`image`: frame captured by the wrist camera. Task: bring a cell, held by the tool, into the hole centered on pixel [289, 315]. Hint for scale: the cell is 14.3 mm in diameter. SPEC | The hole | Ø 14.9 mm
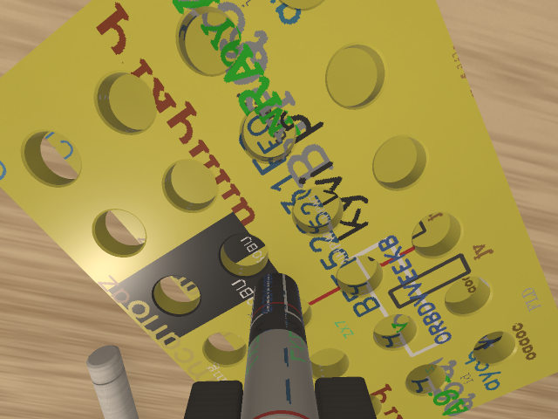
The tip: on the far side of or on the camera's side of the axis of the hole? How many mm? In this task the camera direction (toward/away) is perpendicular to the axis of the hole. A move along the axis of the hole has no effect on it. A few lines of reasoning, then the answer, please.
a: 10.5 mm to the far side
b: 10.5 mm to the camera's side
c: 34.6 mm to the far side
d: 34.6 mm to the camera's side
Tip at (276, 292), hole at (289, 315)
Gap along the axis ≈ 1.8 mm
Pushed straight in, it lands at (276, 289)
Its miss has a component of 26.6 px towards the camera
Scale that way ≈ 2.53 px/mm
Offset = 26.6 / 2.53 = 10.5 mm
So: b
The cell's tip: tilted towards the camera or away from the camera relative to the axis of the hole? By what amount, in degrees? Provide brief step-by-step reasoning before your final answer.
If it were straight, the cell would be seen about 35° from end-on
It's seen about 30° from end-on
Its back end leans 35 - 30 = 5° towards the camera, so its tip points away from the camera
So: Away, 5 deg
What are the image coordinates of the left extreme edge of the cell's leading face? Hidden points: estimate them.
(254, 293)
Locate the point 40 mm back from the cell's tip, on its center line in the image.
(279, 399)
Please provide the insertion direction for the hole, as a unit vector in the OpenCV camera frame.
[-0.02, -0.35, 0.94]
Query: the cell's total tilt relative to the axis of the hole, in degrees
5 deg
